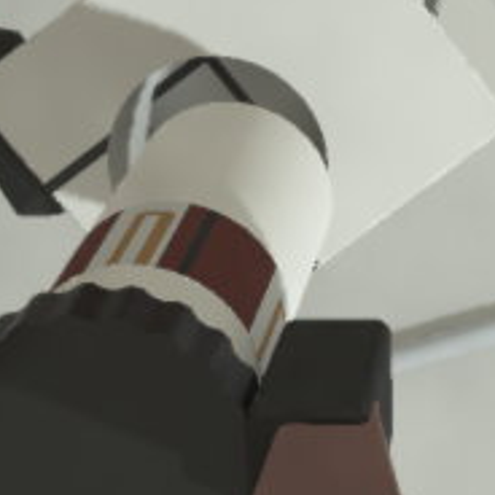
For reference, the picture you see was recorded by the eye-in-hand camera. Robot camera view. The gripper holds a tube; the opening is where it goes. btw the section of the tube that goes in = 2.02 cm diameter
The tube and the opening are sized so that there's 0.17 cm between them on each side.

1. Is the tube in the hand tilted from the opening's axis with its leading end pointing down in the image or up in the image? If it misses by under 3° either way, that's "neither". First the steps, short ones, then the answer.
Leading end at (235, 191)
50 mm back along its center line: (108, 439)
If it were straight, that would be at (133, 360)
The difference has a component of 81.6 px down in the image
At about 12.12 px/mm, that's 81.6 / 12.12 = 6.7 mm
Its tail end leans asin(6.7 / 50) = 8° that way, so its leading end points up in the image
Answer: up
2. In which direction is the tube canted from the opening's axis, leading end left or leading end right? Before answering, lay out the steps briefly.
Leading end at (235, 191)
50 mm back along its center line: (108, 439)
If it were straight, that would be at (133, 360)
The difference has a component of 31.2 px left
At about 12.85 px/mm, that's 31.2 / 12.85 = 2.4 mm
Its tail end leans asin(2.4 / 50) = 3° that way, so its leading end points right
Answer: right
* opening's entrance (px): (217, 163)
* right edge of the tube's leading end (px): (323, 192)
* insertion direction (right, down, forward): [0.00, -0.23, 0.97]
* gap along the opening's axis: 10.1 mm
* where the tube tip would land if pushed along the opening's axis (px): (250, 166)
